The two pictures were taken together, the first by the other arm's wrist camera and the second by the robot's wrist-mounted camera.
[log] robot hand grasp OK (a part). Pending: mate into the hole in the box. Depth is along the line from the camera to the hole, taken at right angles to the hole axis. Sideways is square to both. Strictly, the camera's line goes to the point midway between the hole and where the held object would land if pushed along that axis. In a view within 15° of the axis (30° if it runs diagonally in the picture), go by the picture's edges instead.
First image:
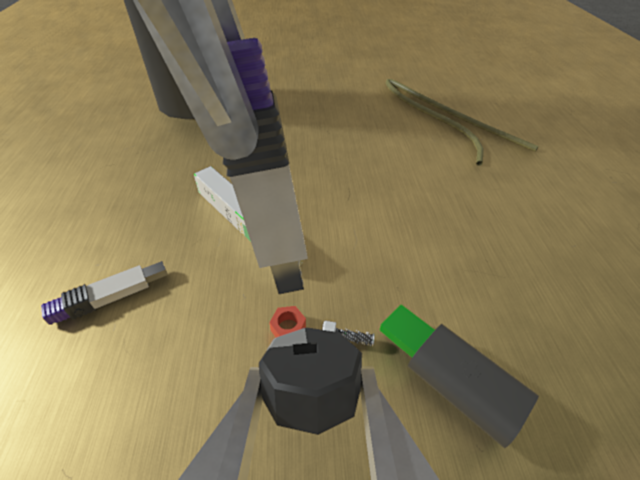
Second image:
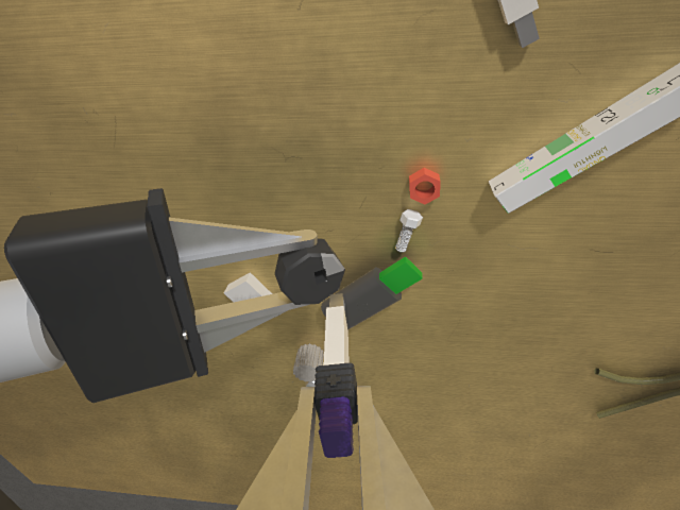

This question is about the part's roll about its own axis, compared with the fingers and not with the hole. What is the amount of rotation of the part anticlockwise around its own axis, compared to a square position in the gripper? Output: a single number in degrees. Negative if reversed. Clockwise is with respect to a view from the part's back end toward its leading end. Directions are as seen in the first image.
6
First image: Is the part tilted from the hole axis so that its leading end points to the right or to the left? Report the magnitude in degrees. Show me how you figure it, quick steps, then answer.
Leading end at x=290, y=285
30 mm back along its center line: x=271, y=213
If it were straight, that would be at x=286, y=196
The difference has a component of 14.2 px to the left
At about 3.48 px/mm, that's 14.2 / 3.48 = 4.1 mm
Its back end leans asin(4.1 / 30) = 8° that way, so its leading end points to the right
Answer: Right, 8 degrees
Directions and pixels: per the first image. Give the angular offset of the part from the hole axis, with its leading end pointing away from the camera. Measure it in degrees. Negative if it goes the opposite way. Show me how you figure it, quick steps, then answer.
If it were straight, the part would be seen about 62° from end-on
It's seen about 43° from end-on
Its back end leans 62 - 43 = 19° nearer to the camera, so its leading end points further from the camera
Answer: 19
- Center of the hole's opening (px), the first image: x=305, y=348
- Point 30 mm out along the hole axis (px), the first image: x=302, y=270
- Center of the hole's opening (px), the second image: x=321, y=276
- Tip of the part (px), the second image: x=337, y=301
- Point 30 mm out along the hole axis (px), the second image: x=341, y=315
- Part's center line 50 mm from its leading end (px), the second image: x=336, y=385
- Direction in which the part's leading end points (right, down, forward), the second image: [0.00, -0.47, 0.88]
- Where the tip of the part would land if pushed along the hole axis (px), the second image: x=321, y=270
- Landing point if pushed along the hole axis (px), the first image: x=293, y=348
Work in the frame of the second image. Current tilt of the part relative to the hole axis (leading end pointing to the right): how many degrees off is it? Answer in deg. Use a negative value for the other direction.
17
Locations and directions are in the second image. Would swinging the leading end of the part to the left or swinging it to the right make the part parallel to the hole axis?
Left
